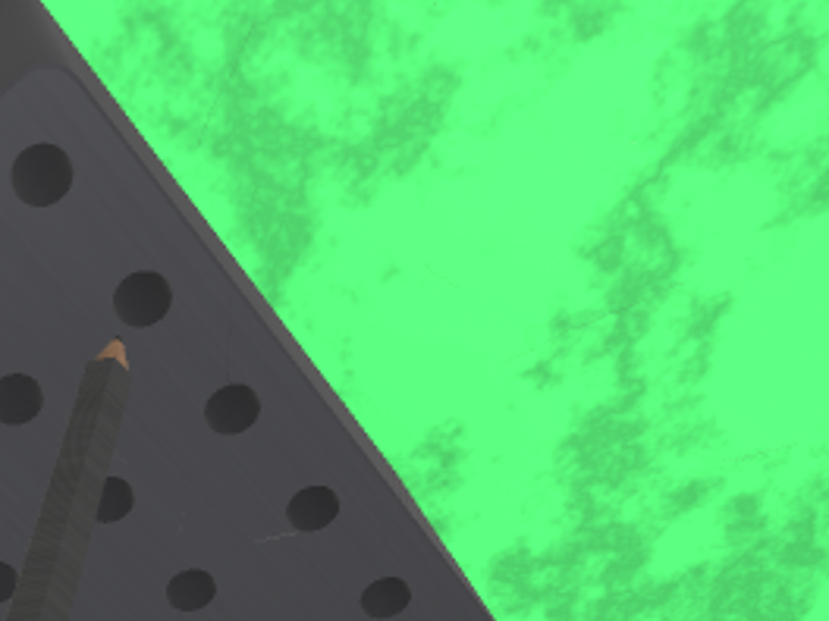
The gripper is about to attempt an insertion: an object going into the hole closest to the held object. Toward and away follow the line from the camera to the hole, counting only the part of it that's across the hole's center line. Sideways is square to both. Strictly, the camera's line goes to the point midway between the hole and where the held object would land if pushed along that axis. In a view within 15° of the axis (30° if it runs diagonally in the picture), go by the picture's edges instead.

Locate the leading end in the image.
(118, 337)
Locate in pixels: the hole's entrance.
(142, 299)
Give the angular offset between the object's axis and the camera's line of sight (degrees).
29.4 degrees
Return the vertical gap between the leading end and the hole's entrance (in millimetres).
4.1 mm
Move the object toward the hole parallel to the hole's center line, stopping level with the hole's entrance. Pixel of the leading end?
(114, 325)
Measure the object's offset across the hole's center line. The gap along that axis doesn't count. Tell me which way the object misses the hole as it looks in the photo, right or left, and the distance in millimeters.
Left, 4.8 millimeters
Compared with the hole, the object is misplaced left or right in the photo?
Left
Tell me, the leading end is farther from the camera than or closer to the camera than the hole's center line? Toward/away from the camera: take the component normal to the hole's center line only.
Farther
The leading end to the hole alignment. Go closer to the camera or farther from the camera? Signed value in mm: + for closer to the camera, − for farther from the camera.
1.8
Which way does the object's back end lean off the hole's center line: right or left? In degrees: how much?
Left, 17.2 degrees
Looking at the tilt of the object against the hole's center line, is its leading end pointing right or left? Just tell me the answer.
Right
